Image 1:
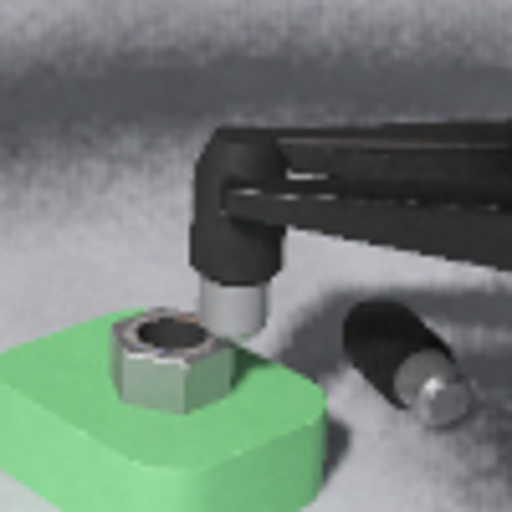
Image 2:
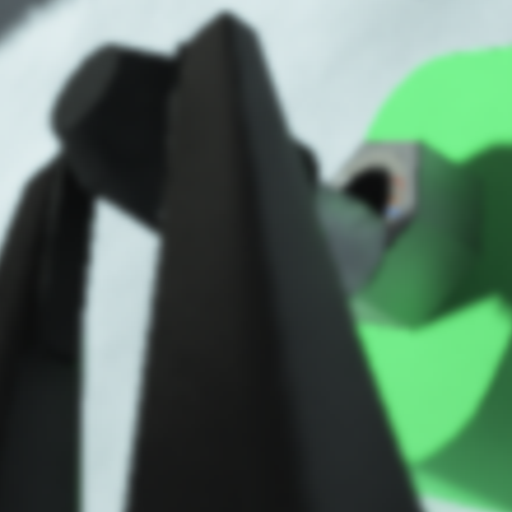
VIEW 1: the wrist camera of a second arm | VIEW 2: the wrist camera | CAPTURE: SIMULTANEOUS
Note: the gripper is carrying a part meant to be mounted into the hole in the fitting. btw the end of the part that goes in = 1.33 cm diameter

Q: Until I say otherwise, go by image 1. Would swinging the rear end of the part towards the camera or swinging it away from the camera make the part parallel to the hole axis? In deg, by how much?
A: Towards, 1.6°
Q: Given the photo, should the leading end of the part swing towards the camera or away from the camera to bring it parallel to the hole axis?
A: Away
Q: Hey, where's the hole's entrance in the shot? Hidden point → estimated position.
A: [171, 334]
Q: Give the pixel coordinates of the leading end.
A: [231, 331]
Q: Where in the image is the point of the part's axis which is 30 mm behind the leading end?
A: [241, 183]
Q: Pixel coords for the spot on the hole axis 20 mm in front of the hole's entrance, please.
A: [176, 237]
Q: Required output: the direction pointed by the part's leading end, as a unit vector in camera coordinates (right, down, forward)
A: [-0.08, 0.95, 0.29]
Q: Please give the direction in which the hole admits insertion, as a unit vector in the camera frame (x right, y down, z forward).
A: [-0.08, 0.94, 0.32]
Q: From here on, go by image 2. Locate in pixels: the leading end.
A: [355, 269]
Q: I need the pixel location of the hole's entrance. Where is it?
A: [355, 212]
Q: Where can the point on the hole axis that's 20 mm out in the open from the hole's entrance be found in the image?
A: [227, 131]
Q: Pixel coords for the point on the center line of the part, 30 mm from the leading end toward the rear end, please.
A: [152, 135]
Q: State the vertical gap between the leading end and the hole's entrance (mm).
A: 1 mm
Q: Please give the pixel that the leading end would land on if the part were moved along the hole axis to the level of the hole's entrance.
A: [364, 274]
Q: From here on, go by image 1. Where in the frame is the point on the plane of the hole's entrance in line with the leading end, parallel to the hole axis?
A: [231, 337]
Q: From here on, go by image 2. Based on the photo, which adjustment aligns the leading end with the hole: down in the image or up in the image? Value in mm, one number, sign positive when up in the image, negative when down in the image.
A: 6
